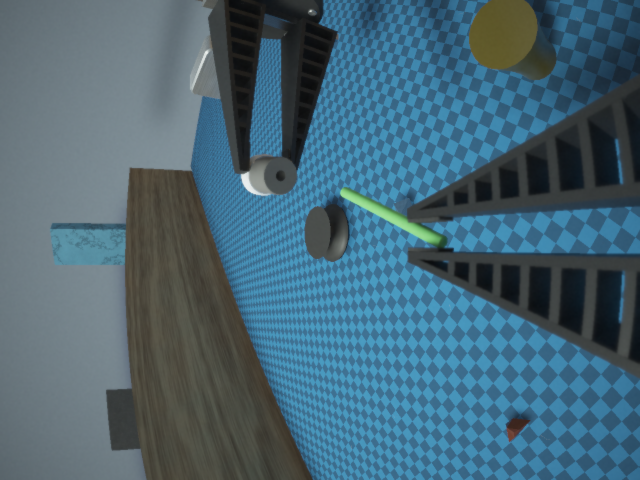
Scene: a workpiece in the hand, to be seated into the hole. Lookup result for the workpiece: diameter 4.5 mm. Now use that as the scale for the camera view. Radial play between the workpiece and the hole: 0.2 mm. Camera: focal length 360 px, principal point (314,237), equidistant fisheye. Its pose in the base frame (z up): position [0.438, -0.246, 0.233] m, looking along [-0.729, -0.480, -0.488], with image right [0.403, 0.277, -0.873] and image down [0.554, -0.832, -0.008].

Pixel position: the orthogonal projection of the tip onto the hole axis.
(308,177)
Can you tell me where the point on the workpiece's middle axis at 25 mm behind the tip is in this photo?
(382,211)
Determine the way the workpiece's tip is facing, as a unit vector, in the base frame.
[-0.98, -0.19, 0.08]
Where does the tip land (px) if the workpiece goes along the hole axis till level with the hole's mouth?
(314,187)
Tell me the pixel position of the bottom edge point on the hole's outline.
(280,181)
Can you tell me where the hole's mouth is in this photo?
(280,175)
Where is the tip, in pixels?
(344,191)
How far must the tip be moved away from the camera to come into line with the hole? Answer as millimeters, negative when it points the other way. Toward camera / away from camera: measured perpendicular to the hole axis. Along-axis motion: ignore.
-18
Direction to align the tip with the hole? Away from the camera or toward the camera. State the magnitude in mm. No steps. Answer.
Toward, 18 mm
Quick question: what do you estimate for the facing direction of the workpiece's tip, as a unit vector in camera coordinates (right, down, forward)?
[-0.52, -0.39, 0.76]
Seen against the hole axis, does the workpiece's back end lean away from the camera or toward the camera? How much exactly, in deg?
Away, 2 degrees
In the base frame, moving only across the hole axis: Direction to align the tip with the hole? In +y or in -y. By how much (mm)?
+y, 4 mm
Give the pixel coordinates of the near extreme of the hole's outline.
(275,175)
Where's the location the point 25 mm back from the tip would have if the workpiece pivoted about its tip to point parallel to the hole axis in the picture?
(384,196)
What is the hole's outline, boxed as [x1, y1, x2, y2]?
[275, 170, 285, 181]
